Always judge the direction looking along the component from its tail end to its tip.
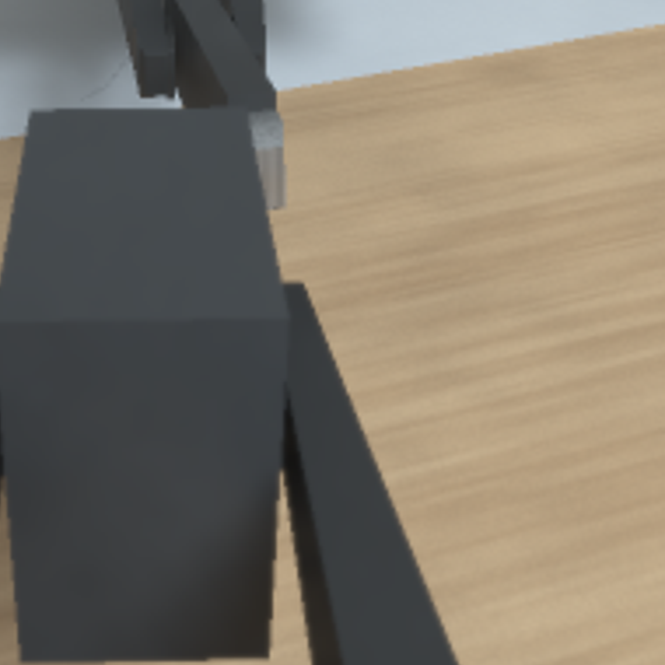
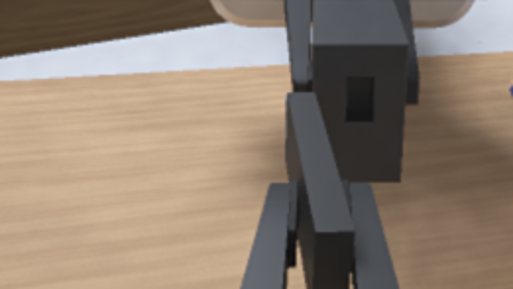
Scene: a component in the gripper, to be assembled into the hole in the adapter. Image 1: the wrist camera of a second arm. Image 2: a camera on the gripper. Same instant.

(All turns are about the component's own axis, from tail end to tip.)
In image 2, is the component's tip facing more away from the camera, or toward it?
away
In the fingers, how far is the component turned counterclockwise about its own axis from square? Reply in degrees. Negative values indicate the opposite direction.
-3
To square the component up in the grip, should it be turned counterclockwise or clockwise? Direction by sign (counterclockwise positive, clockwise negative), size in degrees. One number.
3
